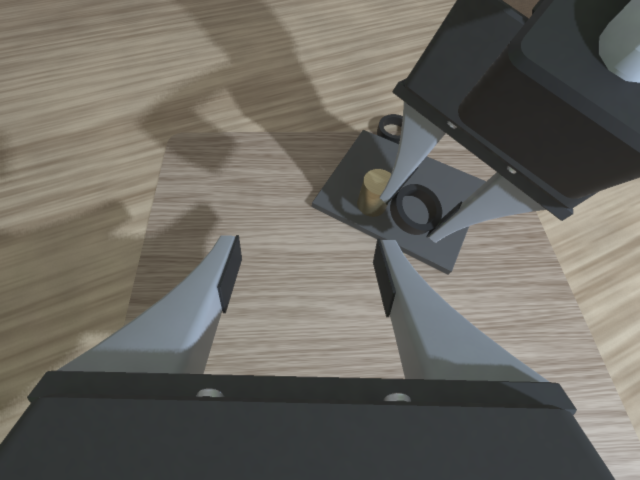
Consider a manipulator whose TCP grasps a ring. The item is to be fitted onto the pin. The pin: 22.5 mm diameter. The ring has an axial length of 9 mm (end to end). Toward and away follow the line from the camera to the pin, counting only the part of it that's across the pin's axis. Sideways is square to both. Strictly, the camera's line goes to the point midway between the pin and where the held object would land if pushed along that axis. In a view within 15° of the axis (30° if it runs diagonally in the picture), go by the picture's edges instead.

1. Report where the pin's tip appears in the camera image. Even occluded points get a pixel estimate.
[380, 181]
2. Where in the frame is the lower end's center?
[412, 212]
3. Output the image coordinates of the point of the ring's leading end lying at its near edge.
[403, 231]
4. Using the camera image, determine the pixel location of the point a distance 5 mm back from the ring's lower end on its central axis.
[416, 208]
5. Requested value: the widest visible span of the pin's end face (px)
33
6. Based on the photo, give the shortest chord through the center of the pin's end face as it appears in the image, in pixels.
25
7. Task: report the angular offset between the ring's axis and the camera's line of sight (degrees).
39
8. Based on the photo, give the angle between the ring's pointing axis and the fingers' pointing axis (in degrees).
21
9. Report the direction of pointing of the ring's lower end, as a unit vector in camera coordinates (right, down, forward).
[-0.22, 0.31, 0.93]
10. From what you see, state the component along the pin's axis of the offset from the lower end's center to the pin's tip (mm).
4.9
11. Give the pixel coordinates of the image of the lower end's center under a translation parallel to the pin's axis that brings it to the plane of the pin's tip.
[409, 216]
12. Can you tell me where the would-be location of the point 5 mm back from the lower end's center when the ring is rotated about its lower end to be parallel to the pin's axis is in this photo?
[414, 207]
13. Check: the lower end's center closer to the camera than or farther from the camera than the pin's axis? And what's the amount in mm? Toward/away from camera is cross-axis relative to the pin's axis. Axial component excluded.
17.2 mm closer
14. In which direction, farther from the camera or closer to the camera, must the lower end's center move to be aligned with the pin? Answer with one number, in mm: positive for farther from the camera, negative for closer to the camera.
17.2
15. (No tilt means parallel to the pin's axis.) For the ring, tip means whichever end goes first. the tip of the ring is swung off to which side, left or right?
left
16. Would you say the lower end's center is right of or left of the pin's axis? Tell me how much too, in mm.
27.4 mm right
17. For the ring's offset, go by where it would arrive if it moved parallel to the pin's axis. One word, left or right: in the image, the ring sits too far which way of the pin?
right
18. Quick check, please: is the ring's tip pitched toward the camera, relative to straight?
No
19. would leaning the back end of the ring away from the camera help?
yes
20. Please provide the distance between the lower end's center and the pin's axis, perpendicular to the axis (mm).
32.3
